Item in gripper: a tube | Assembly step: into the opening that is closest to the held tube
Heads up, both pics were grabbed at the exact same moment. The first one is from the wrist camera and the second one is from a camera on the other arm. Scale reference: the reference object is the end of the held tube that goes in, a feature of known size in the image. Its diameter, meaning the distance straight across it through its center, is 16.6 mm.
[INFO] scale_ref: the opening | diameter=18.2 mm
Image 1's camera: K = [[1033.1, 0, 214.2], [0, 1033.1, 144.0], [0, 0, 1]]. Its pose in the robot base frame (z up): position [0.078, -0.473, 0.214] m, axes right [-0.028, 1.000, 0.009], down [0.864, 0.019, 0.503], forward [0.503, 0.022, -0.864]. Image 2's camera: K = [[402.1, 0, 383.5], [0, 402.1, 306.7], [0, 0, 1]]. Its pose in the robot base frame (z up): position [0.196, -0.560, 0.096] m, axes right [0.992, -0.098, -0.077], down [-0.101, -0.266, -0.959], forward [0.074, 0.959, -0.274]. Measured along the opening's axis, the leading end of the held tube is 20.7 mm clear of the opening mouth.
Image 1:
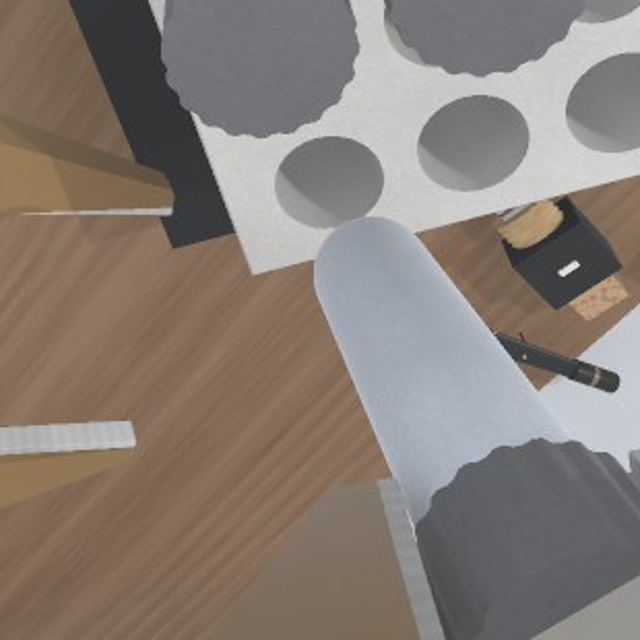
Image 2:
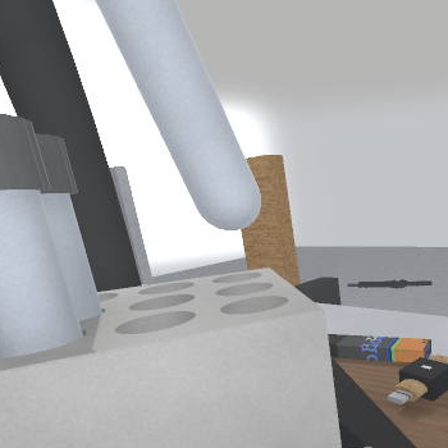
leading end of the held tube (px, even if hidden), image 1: [360, 255]
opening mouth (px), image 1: [329, 183]
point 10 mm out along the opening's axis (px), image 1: [335, 217]
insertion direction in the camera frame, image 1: [-0.01, -0.50, 0.86]
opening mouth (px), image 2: [255, 304]
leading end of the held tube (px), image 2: [242, 228]
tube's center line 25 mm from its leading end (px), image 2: [198, 134]
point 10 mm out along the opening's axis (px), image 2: [248, 268]
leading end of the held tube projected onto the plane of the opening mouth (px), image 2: [254, 302]
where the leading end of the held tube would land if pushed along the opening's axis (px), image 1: [344, 181]
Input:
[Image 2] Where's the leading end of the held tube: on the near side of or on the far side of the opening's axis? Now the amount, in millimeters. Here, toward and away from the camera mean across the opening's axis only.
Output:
3 mm to the far side
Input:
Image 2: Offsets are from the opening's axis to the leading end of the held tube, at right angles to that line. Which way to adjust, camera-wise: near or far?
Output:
Near.
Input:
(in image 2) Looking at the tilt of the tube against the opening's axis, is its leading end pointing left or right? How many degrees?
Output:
15° right
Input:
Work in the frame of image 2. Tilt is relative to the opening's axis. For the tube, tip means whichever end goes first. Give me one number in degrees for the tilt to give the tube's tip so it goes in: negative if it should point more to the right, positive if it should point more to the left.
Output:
+15°
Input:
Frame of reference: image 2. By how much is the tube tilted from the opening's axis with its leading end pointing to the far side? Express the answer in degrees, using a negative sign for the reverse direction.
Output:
-7
